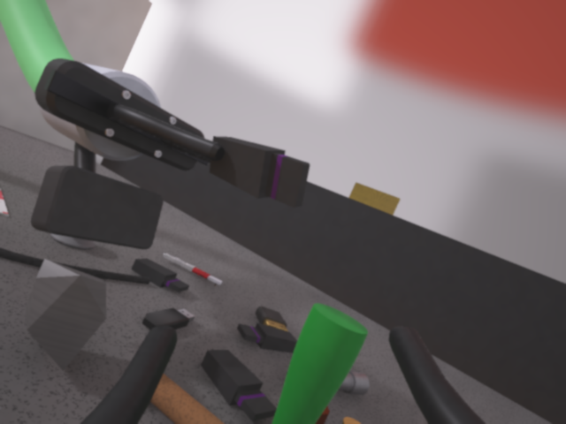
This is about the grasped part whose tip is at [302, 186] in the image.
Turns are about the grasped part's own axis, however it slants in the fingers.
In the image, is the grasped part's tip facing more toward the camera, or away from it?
toward
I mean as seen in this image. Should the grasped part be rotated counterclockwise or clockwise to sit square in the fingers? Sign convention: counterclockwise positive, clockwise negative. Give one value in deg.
-22
